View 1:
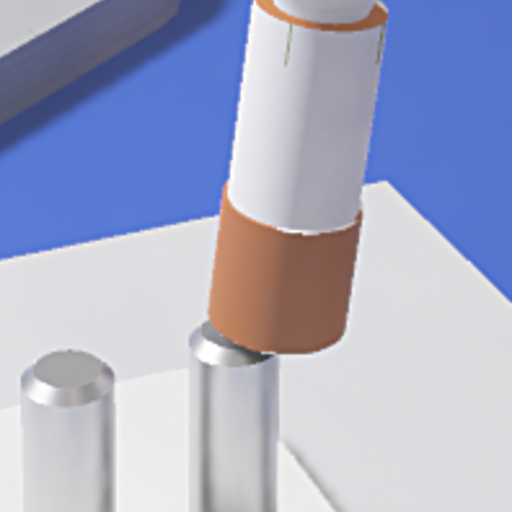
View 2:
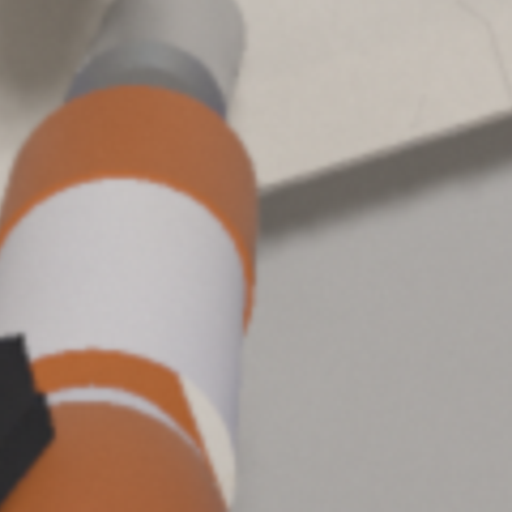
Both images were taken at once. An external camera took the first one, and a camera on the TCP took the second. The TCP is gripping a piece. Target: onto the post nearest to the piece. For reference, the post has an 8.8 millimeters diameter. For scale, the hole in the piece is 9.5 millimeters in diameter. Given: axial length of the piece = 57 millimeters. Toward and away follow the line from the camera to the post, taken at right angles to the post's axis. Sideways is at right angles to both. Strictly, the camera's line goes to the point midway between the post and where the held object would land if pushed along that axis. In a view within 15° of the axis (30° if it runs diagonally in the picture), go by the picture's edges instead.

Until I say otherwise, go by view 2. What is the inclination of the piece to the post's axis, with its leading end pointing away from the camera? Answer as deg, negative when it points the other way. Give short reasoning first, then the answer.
Leading end at (133, 198)
30 mm back along its center line: (93, 452)
If it were straight, that would be at (73, 379)
The difference has a component of 67.1 px farther from the camera
At about 22.0 px/mm, that's 67.1 / 22.0 = 3.0 mm
Its back end leans asin(3.0 / 30) = 6° that way, so its leading end points closer to the camera
Answer: -6

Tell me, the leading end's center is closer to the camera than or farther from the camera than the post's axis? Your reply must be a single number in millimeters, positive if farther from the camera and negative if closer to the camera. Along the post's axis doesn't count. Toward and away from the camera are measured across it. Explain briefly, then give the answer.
View 2: leading end at (133, 198), post at (142, 123)
View 1: leading end at (276, 320), post at (234, 330)
Let g be the gap along the axis, d the offset away from view 2's camera, and s the offset to the right in view 2
s ≈ 0.9 mm
In view 2 it looks 4.0 mm out along the axis: 0.25 g + 0.97 d - 0.01 s = 4.0
In view 1 it looks 1.0 mm out along the axis: 0.85 g - 0.11 d + 0.52 s = 1.0
Solving: g = 1.1 mm, d = 3.8 mm
Answer: 3.8

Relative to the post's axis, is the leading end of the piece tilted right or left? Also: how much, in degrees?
Left, 4°
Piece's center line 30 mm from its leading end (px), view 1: (317, 30)
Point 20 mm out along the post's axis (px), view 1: (236, 142)
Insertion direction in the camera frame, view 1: [-0.01, 0.94, 0.33]
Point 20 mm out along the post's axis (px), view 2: (106, 223)
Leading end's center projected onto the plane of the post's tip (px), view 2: (135, 192)
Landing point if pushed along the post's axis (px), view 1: (276, 330)
